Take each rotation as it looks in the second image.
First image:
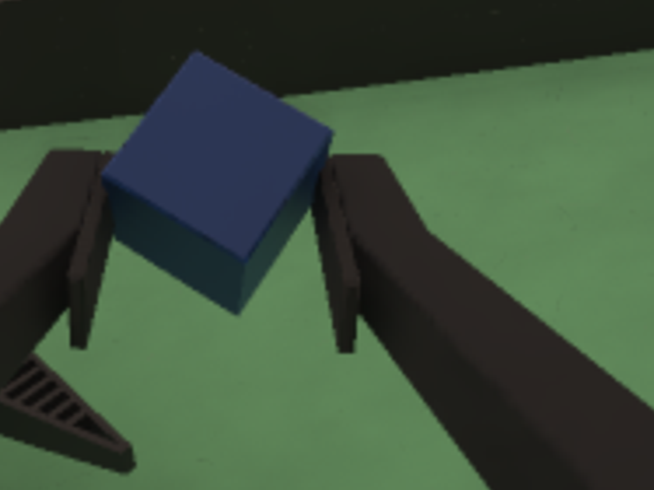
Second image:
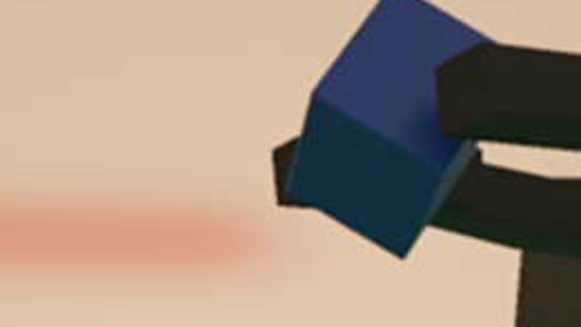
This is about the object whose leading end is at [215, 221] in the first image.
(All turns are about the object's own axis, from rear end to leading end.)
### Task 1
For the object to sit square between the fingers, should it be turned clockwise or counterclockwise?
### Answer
clockwise
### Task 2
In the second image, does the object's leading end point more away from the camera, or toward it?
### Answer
toward
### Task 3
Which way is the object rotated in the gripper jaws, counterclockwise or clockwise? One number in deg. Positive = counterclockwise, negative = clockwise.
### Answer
32
